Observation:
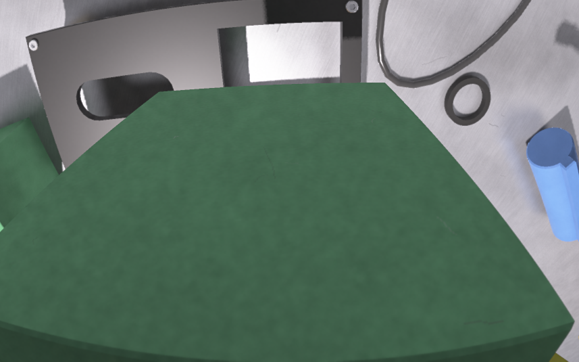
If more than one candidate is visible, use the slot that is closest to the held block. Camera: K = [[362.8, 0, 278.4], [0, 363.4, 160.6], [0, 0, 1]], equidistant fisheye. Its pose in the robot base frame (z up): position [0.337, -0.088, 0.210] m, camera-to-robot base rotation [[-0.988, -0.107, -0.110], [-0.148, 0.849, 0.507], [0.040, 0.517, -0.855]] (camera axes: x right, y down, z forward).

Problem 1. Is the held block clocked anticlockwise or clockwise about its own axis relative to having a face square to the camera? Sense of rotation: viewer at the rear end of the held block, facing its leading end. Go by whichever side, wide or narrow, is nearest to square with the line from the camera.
anticlockwise
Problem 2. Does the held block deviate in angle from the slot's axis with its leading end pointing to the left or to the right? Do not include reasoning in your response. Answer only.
right
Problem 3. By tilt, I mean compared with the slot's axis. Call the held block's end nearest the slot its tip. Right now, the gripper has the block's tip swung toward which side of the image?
Right
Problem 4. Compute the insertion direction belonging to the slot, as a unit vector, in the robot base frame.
[0.00, 0.00, -1.00]
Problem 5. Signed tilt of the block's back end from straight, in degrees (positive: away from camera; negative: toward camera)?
-6°
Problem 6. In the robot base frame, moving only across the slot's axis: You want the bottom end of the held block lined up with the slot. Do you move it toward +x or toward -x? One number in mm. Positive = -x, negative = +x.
6.4
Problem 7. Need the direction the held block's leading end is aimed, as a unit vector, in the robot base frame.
[-0.10, 0.08, -0.99]
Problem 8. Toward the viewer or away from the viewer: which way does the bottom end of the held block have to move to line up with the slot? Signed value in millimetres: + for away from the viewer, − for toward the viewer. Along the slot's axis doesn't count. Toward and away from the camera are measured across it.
0.6
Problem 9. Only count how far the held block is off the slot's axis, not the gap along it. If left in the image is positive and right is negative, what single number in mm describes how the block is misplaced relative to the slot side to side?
+6.4 mm
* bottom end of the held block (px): (275, 186)
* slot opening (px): (282, 82)
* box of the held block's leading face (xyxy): [159, 82, 384, 263]
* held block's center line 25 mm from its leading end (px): (269, 242)
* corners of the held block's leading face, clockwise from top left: (159, 91), (384, 82), (369, 261), (193, 263)
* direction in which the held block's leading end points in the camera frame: [0.04, -0.43, 0.90]
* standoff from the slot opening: 88.7 mm
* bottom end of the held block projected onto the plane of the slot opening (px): (269, 82)
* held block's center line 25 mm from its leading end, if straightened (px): (279, 250)
